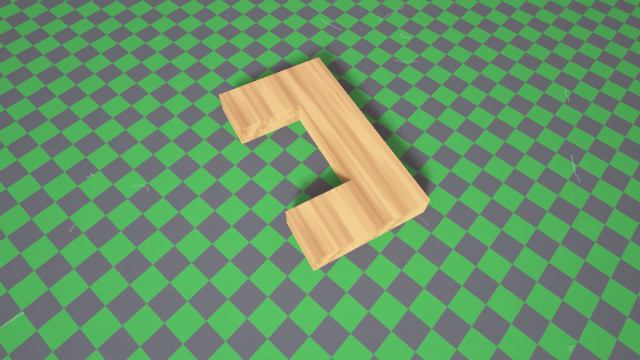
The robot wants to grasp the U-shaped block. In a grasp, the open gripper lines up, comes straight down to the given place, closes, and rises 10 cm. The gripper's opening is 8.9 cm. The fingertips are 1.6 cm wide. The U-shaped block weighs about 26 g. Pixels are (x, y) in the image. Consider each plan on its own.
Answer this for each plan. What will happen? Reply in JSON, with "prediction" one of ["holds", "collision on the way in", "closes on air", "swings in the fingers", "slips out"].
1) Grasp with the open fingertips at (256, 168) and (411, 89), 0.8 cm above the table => {"prediction": "holds"}
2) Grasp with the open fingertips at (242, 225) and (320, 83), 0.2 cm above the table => {"prediction": "collision on the way in"}
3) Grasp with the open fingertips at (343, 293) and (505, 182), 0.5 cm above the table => {"prediction": "closes on air"}
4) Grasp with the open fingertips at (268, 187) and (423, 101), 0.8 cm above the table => {"prediction": "holds"}
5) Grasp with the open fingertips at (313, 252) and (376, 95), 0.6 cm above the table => {"prediction": "collision on the way in"}
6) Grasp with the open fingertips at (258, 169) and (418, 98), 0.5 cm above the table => {"prediction": "holds"}
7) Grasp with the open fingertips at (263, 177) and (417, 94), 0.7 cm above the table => {"prediction": "holds"}
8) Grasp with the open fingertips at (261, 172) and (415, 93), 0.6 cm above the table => {"prediction": "holds"}
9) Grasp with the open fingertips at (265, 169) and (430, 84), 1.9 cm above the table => {"prediction": "closes on air"}
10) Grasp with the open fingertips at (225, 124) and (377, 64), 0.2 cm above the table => {"prediction": "holds"}
